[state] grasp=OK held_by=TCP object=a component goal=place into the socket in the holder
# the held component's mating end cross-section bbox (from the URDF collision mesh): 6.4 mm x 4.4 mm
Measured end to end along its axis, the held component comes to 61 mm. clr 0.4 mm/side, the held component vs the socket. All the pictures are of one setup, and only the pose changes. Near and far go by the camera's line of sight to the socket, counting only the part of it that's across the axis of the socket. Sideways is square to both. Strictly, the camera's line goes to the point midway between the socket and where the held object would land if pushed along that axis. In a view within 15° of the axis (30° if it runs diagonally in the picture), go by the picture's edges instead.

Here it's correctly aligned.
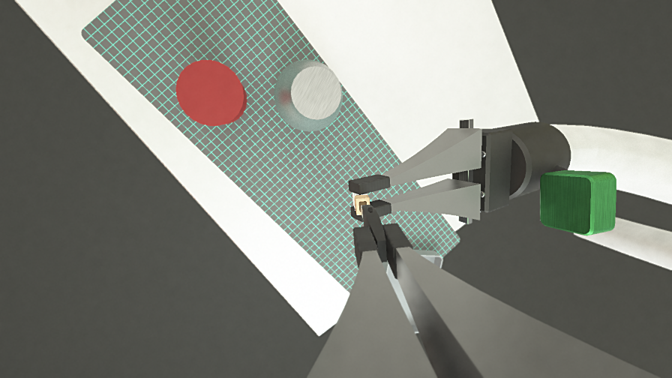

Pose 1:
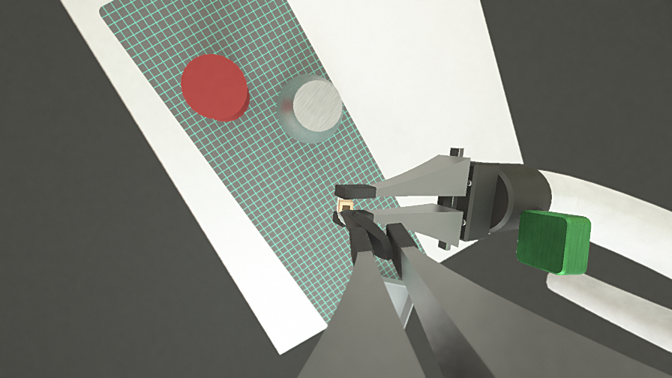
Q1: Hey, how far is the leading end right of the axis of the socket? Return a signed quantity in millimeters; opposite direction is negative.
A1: -3.2
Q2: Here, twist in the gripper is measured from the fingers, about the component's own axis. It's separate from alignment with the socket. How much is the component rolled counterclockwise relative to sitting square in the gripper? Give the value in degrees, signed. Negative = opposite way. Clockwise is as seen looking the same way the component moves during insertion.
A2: 17
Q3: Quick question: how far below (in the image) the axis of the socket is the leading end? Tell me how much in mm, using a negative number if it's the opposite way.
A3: 1.3
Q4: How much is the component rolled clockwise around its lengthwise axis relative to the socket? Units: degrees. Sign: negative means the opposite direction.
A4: -26
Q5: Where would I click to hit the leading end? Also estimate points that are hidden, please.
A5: [341, 215]
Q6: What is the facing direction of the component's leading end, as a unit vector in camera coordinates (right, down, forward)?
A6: [-0.32, -0.16, 0.93]

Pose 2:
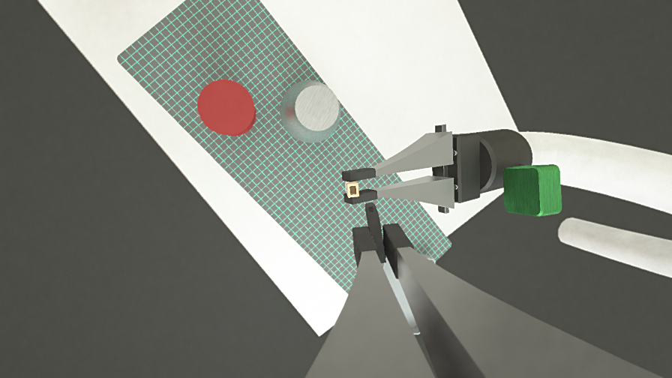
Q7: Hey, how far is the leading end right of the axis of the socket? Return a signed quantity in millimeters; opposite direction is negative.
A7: 5.4
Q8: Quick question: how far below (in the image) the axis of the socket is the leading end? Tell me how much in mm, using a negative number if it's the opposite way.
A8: 0.6
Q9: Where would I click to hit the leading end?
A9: [369, 206]
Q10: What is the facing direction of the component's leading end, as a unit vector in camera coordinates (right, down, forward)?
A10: [0.03, -0.28, 0.96]

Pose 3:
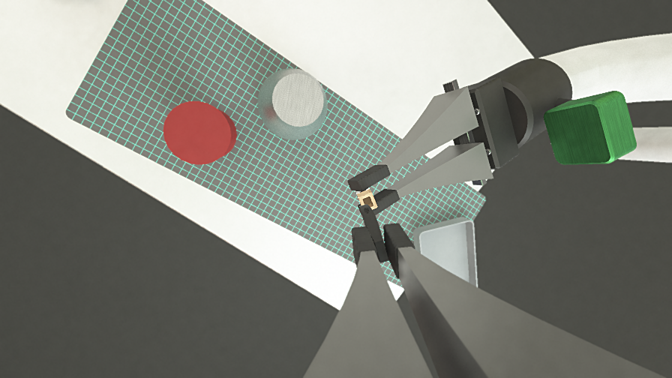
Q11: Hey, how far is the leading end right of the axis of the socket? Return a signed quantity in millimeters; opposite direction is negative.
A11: -4.2
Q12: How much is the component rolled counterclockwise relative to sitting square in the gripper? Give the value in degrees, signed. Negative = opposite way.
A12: 11
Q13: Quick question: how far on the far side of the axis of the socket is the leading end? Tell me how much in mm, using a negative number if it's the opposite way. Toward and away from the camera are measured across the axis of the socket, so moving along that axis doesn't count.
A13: 2.2
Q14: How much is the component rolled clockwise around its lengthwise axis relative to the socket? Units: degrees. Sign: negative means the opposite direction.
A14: 6
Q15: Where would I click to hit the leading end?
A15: [364, 209]
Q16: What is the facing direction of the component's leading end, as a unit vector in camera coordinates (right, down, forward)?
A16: [-0.04, -0.24, 0.97]

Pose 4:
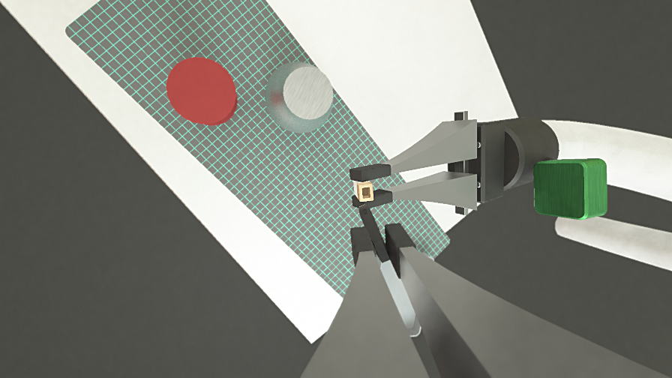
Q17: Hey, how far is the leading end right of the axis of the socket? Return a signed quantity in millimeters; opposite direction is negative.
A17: -2.4
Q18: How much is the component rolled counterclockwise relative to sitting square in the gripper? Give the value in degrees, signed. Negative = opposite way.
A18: 18
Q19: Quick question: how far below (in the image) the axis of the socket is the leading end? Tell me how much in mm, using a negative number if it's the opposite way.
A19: 9.3
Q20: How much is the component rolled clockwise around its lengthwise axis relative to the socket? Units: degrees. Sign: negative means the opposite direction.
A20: -18
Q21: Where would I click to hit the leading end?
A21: [364, 209]
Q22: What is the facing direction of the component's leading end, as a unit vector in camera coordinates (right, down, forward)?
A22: [-0.04, -0.24, 0.97]

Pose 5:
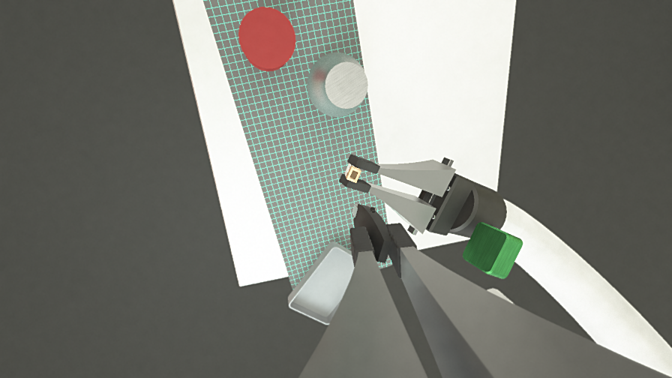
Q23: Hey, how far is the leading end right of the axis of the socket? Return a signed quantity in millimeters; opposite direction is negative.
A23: -5.0
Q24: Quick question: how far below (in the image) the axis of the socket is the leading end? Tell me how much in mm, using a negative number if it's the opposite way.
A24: 7.8
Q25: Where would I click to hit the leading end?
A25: [356, 208]
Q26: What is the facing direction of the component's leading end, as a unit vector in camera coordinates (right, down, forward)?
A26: [-0.14, -0.25, 0.96]

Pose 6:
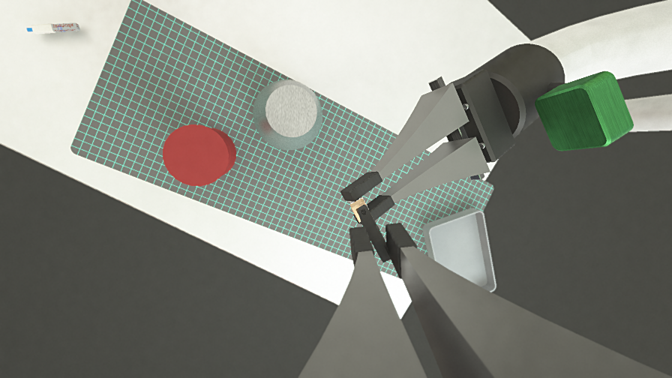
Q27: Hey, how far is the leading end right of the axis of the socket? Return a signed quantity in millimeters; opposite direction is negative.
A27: 2.1
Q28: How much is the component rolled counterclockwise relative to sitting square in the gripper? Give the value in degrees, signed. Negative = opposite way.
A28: 23
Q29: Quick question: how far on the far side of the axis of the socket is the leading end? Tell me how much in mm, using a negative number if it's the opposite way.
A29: -1.3
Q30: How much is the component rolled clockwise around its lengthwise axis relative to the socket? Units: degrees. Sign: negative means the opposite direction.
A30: 1
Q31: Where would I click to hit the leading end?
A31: [364, 209]
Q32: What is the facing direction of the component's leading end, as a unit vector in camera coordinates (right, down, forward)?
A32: [-0.04, -0.24, 0.97]

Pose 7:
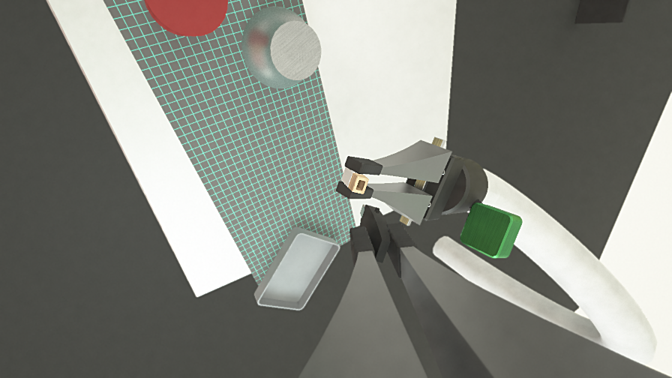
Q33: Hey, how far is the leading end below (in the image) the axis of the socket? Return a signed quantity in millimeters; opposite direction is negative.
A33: 9.4
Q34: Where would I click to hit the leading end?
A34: [364, 209]
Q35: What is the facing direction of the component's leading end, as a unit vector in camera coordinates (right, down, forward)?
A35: [-0.04, -0.24, 0.97]
